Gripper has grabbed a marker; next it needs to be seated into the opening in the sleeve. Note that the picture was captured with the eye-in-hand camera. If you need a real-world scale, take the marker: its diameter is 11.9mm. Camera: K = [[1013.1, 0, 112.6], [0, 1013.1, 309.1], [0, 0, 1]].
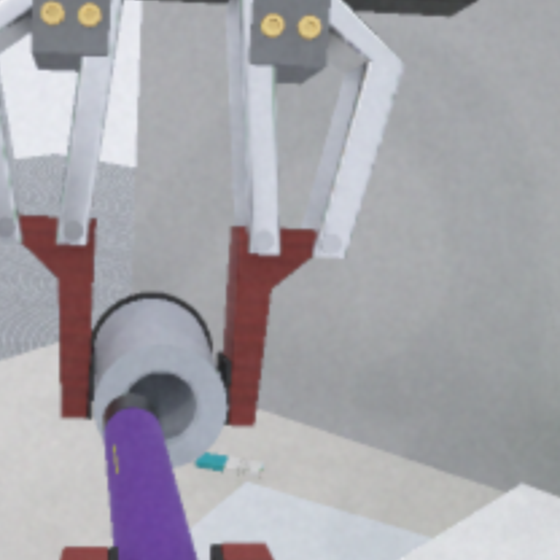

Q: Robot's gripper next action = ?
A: Swing the marker's tail end 4.3° farther from the camera, pivoting on its leading end. Shift the marker 6.9 mm right and 2.5 mm farther from the camera. Then slide it straight in.
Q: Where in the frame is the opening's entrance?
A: (160, 408)
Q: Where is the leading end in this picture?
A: (130, 419)
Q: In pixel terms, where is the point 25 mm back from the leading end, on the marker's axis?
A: (137, 457)
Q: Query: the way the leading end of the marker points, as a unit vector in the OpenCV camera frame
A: [-0.04, -0.18, 0.98]
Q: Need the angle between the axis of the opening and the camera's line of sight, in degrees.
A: 21.0
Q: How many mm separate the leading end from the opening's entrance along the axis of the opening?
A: 10.7 mm
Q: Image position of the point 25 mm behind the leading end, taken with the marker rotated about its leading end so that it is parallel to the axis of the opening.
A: (134, 467)
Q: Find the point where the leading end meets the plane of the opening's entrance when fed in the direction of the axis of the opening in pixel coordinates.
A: (128, 401)
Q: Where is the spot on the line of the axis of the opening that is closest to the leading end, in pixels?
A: (163, 426)
